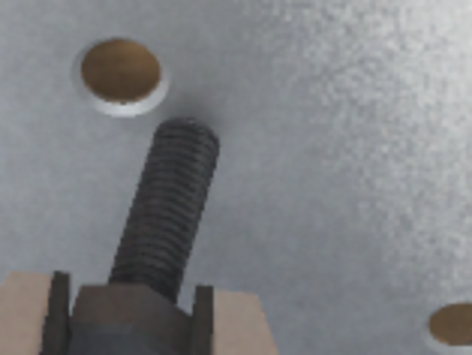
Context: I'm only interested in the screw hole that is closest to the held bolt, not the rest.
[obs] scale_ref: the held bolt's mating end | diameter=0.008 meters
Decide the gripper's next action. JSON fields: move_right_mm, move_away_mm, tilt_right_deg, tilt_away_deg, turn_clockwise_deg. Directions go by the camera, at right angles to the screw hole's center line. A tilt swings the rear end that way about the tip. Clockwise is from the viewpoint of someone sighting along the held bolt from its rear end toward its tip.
{"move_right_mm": -8.3, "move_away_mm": -7.2, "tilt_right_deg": 10, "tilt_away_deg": -10, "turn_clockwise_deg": 0}
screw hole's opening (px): (120, 77)
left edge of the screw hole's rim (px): (79, 73)
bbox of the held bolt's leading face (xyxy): [156, 116, 220, 160]
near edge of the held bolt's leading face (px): (190, 117)
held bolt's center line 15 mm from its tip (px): (157, 241)
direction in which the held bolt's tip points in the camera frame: [0.25, -0.79, 0.56]
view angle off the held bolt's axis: 51°
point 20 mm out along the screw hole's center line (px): (104, 200)
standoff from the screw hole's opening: 1.0 mm
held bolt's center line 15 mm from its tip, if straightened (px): (182, 230)
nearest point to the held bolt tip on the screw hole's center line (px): (119, 83)
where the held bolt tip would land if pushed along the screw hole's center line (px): (188, 133)
